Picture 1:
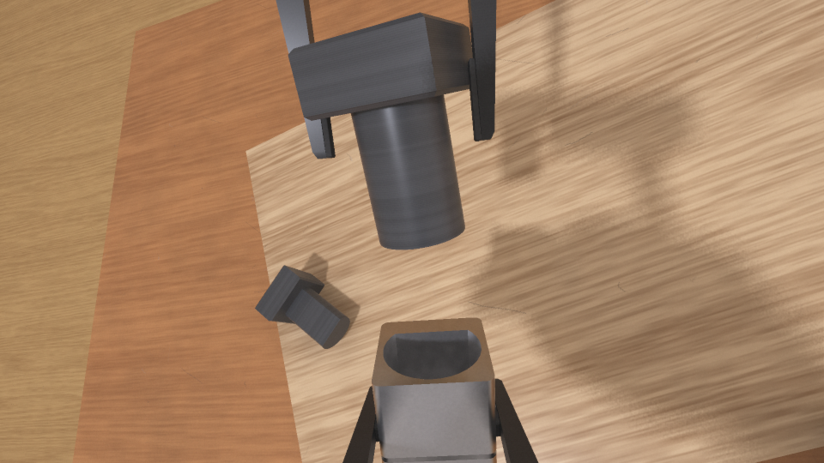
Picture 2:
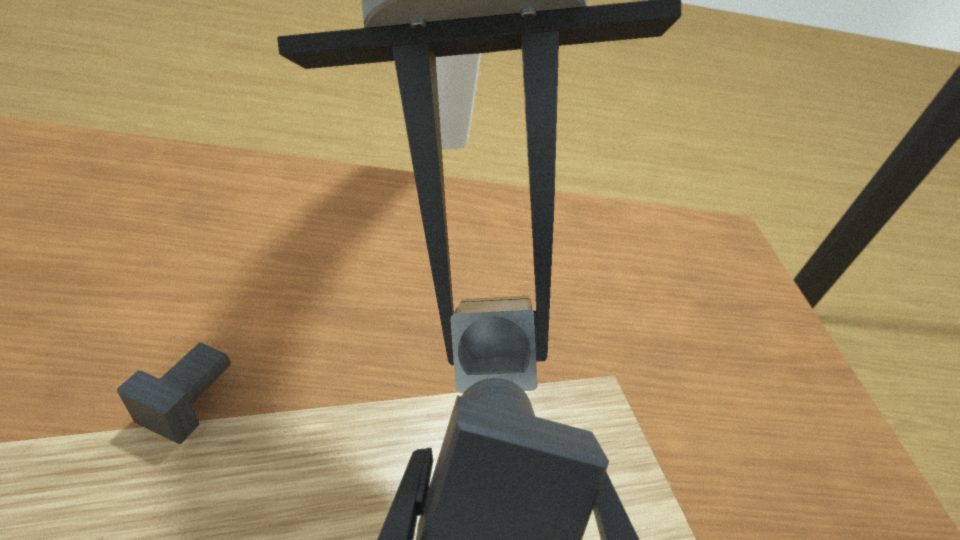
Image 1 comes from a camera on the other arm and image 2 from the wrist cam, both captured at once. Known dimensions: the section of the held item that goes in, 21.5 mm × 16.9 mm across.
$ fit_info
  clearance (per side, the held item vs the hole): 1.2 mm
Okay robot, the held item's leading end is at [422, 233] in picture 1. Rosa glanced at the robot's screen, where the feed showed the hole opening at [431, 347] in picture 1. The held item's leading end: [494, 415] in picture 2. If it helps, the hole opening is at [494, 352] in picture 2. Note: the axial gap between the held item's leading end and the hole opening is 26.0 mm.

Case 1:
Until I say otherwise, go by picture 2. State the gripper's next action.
Swing the held item's rear end 6.4 degrees left, pivoting on its tip. Turn it 20.5 degrees counterclockwise, as seen from its rear end. Shift the held item 2 mm left and 10 mm toward the camera. Then guide it straight in.
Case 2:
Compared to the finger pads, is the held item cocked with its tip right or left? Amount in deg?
4.2 degrees left
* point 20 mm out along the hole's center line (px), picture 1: [426, 272]
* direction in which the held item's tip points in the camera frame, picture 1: [0.19, 0.94, 0.29]
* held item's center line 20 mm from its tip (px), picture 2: [500, 449]
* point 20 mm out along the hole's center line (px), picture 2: [491, 371]
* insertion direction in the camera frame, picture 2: [0.07, -0.12, 0.99]
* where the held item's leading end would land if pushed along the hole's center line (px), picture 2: [497, 383]
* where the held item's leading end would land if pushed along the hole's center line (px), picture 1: [429, 325]
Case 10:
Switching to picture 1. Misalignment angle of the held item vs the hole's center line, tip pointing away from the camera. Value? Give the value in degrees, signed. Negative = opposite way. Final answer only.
-1.4
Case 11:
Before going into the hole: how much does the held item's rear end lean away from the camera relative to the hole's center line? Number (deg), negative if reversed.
1.4
